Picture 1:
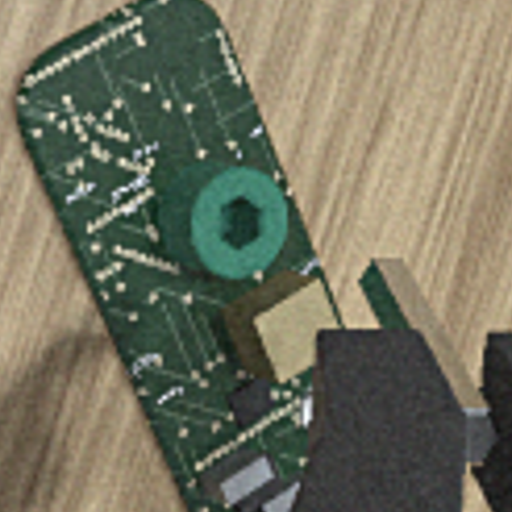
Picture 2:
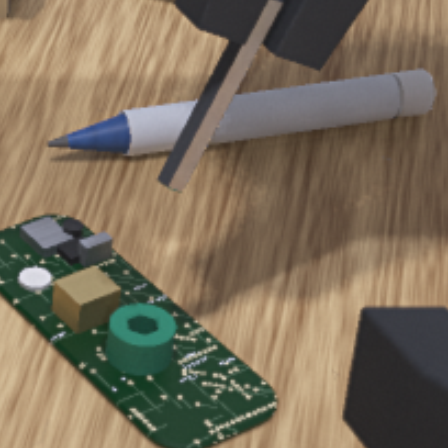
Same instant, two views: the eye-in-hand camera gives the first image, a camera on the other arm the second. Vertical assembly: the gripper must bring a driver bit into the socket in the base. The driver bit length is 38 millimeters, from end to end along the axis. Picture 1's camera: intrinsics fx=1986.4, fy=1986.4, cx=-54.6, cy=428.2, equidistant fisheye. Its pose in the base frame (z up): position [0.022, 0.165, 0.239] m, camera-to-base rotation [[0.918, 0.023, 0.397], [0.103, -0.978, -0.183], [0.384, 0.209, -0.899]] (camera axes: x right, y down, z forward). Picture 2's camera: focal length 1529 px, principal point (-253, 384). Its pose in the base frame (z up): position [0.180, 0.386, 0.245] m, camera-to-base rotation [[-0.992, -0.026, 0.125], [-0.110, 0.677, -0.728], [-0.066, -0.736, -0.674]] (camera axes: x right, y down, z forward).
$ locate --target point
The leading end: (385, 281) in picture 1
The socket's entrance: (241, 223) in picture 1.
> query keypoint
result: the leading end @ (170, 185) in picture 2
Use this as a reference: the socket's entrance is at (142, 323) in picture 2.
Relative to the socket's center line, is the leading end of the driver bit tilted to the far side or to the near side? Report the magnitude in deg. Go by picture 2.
18° to the near side

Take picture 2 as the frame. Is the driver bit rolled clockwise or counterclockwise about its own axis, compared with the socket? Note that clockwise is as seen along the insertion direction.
Clockwise

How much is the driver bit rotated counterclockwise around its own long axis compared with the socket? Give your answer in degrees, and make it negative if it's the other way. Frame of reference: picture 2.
-24

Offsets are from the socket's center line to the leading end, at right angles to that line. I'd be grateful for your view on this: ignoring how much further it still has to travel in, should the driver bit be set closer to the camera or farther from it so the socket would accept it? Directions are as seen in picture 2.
closer

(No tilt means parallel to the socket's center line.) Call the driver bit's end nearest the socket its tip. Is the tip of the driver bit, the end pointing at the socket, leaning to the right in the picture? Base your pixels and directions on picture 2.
No

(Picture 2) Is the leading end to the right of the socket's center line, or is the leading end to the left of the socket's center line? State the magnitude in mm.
1 mm right

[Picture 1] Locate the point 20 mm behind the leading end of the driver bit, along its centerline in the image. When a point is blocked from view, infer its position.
(426, 356)

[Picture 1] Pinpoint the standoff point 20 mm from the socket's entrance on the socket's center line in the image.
(338, 246)

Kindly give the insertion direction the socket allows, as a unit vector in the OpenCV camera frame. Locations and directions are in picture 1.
[-0.38, -0.21, 0.90]

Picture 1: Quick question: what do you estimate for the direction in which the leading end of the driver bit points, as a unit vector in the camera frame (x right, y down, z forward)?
[0.01, -0.41, 0.91]

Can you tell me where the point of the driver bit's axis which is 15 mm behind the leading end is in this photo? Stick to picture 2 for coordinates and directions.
(208, 112)

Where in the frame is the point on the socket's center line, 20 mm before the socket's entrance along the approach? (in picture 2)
(154, 242)

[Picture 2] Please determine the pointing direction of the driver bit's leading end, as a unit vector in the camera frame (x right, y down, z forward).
[-0.33, 0.81, 0.48]

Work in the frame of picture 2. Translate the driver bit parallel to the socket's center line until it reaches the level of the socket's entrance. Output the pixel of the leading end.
(150, 316)

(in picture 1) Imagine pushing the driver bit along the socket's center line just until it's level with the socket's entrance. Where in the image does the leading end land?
(227, 240)
